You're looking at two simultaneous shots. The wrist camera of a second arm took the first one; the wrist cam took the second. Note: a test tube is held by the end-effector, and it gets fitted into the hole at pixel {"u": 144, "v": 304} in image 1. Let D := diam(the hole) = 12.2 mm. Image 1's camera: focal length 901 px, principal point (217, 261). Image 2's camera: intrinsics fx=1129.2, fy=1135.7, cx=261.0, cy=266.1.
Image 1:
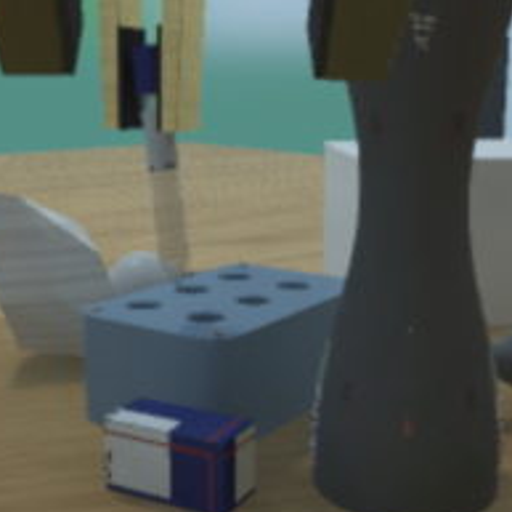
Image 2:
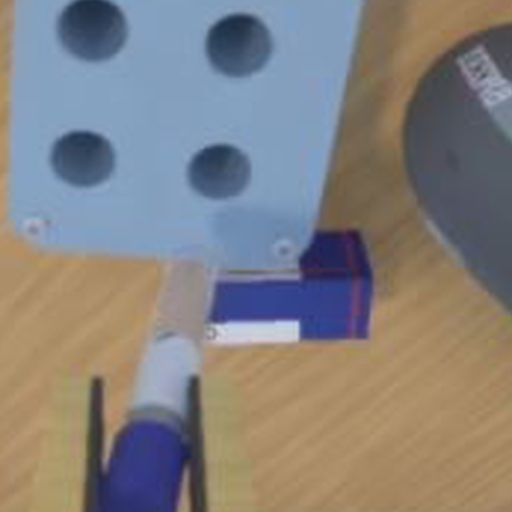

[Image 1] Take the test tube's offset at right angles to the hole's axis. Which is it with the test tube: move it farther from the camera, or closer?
Move it farther from the camera, 21.7 mm.
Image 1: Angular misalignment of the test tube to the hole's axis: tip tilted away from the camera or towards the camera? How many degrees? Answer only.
8° towards
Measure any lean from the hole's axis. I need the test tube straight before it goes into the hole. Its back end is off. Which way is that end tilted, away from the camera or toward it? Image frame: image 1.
Away from the camera.
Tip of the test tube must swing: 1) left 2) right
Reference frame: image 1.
1
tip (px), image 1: (177, 287)
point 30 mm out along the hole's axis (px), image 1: (142, 214)
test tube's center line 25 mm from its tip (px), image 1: (168, 205)
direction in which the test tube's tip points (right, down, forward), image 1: [0.11, 0.99, 0.08]
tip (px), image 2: (197, 246)
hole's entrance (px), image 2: (83, 161)
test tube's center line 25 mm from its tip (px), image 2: (180, 320)
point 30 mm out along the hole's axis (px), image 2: (75, 250)
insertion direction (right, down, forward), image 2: [-0.09, -0.56, 0.82]
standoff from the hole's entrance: 10.8 mm
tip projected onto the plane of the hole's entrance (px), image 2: (195, 215)
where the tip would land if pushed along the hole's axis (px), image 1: (178, 321)
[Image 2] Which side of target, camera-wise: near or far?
Far.
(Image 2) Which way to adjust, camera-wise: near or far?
Near.
